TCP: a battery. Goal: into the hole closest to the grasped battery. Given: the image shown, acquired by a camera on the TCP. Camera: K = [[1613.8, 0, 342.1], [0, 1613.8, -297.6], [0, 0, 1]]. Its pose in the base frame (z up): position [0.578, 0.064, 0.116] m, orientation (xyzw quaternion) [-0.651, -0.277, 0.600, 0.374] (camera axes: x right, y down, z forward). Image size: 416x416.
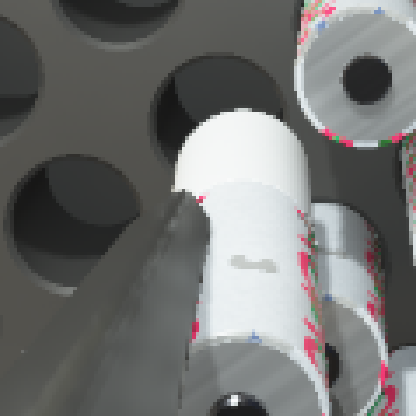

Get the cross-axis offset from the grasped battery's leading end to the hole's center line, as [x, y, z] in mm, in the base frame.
[-0.3, -1.8, 3.6]
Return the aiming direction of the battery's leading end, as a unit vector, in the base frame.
[-0.98, 0.16, 0.11]
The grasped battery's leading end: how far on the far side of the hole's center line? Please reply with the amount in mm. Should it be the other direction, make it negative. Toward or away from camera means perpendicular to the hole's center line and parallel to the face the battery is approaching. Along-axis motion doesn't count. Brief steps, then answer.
Leading end at [242, 173], hole at [219, 124]
Gap along the axis ≈ 13.0 mm
Pushed straight in, it lands at [249, 140]
Its miss has a component of 8.7 px away from the camera
Scale that way ≈ 8.62 px/mm
Offset = 8.7 / 8.62 = 1.0 mm
Answer: +1.0
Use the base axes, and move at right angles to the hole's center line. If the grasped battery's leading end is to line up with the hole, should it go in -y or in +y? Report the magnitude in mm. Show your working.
Move right ≈ -3.9 mm, along [0.10, 0.64, -0.76]
Move away from the camera ≈ -1.0 mm, along [-0.12, -0.75, -0.65]
y: -3.9 × 0.64 + -1.0 × -0.75 = -1.7 mm
Answer: -y, 1.7 mm
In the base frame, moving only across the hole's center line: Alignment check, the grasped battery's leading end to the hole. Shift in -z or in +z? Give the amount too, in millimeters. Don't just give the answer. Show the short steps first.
Move right ≈ -3.9 mm, along [0.10, 0.64, -0.76]
Move away from the camera ≈ -1.0 mm, along [-0.12, -0.75, -0.65]
z: -3.9 × -0.76 + -1.0 × -0.65 = 3.6 mm
Answer: +z, 3.6 mm
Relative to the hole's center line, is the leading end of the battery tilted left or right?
left
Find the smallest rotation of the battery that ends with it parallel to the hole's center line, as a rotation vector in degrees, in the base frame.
[-1, -6, 0]
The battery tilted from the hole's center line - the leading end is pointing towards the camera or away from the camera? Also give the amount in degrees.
towards, 4 degrees
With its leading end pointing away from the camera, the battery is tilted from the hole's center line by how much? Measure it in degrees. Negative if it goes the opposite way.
-4
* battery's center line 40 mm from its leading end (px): [239, 357]
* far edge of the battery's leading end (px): [226, 235]
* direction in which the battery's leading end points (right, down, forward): [-0.06, -0.09, 0.99]
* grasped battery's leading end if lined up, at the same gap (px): [209, 155]
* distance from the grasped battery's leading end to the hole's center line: 4.0 mm
